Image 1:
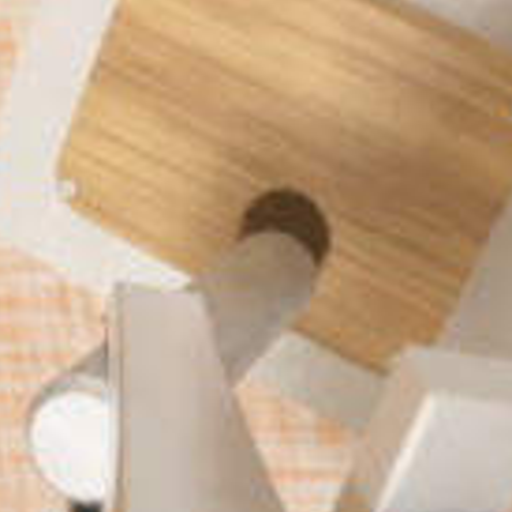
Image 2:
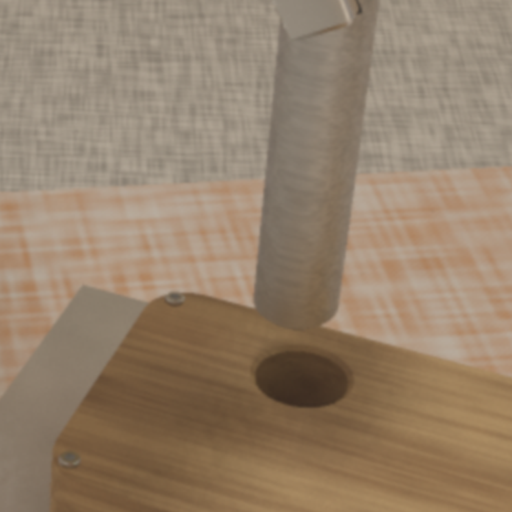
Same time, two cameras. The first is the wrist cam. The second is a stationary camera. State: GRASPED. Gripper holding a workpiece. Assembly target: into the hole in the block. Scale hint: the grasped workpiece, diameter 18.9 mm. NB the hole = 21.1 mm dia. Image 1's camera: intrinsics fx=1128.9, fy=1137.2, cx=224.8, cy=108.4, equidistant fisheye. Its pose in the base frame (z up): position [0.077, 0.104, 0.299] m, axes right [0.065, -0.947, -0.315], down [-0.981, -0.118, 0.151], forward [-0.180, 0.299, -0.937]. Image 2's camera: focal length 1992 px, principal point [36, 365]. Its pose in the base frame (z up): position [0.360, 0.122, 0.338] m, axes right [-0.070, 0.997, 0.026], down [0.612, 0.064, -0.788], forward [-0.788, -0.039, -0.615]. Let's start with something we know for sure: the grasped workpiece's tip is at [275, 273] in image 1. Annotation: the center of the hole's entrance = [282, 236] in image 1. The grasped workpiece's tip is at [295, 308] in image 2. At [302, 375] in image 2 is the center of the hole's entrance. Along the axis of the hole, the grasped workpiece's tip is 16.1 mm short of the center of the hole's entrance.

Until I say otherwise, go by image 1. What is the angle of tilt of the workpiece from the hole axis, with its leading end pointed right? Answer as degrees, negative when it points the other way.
-1
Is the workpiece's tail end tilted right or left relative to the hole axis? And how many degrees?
right, 1 degree
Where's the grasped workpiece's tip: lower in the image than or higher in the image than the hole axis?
lower
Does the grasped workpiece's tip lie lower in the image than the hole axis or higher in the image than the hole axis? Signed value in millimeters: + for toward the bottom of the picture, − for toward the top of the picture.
4
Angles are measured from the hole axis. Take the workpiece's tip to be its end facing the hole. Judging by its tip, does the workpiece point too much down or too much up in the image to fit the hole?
down
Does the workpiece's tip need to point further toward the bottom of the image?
No
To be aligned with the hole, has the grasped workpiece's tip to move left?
yes
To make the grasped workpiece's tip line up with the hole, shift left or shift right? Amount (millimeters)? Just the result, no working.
left, 3 mm
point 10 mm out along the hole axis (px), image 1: [270, 248]
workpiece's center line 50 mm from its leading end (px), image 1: [202, 339]
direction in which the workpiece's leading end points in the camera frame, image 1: [0.29, -0.09, 0.95]
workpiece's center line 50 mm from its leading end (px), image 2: [316, 121]
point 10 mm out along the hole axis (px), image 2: [306, 340]
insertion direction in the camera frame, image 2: [-0.03, 0.79, 0.62]
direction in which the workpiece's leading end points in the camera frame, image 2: [0.00, 0.75, 0.66]
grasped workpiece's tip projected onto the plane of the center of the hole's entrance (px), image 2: [287, 365]
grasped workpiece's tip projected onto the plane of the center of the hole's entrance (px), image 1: [295, 253]
